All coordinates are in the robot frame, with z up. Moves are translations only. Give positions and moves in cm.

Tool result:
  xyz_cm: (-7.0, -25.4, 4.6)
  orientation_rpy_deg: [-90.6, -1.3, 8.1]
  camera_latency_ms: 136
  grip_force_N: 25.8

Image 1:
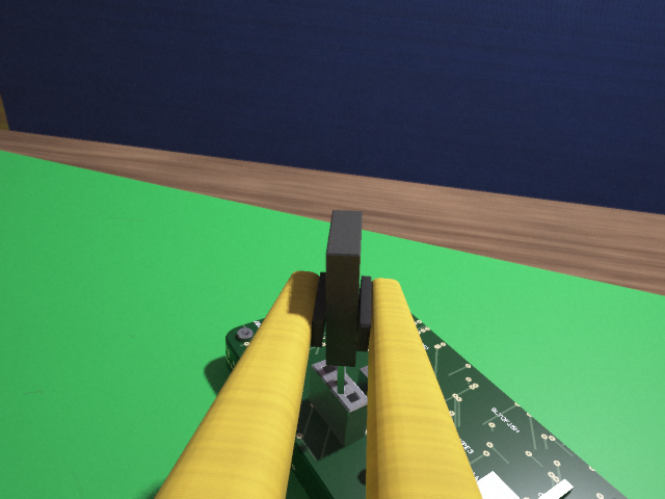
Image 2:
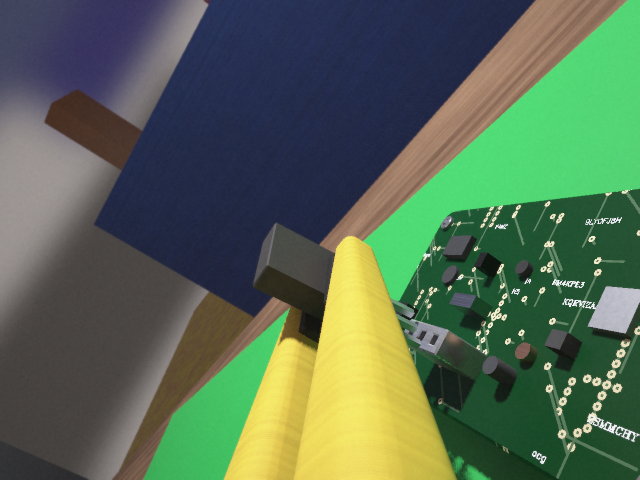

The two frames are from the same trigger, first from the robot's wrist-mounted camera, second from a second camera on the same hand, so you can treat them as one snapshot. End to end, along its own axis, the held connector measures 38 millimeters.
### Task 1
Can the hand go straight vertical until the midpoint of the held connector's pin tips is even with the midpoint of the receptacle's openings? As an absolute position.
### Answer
(-7.0, -25.4, 4.4)
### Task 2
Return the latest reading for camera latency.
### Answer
136 ms
